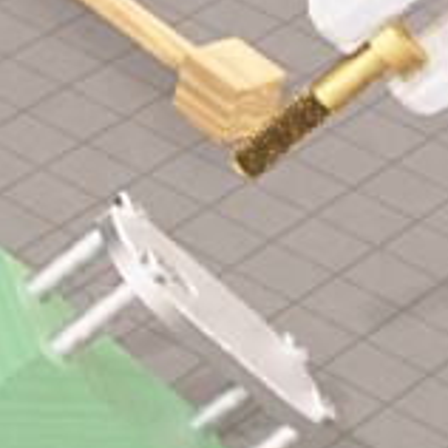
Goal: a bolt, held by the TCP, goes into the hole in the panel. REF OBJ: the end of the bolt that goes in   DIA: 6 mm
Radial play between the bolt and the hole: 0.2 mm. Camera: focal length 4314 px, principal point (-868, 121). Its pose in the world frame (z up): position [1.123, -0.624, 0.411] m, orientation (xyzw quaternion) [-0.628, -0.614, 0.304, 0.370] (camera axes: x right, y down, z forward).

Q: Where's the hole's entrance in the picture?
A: (181, 280)

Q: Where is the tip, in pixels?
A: (239, 167)

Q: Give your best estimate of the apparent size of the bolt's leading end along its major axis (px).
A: 39

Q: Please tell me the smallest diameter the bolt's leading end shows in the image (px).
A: 6

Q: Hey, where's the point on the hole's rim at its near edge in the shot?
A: (178, 283)

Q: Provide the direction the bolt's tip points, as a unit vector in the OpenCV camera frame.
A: [-0.69, 0.65, 0.34]

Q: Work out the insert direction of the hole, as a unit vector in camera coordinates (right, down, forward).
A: [-0.68, 0.63, 0.36]

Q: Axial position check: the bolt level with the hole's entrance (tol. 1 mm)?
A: no

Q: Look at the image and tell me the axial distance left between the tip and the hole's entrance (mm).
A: 20.8

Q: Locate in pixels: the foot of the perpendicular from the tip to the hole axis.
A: (286, 196)

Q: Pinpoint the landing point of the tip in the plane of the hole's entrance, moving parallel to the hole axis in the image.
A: (134, 253)

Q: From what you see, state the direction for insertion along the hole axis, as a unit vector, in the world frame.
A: [0.00, -0.63, -0.78]

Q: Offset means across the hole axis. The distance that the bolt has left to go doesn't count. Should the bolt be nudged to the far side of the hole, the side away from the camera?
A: Yes

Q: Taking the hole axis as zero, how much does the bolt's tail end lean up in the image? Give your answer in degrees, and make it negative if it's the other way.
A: 1

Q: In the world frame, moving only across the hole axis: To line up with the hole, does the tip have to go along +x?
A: no

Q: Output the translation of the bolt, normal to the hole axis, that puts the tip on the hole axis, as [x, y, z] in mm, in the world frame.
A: [-5.9, 10.9, -8.9]

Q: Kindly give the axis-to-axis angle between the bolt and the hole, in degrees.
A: 2
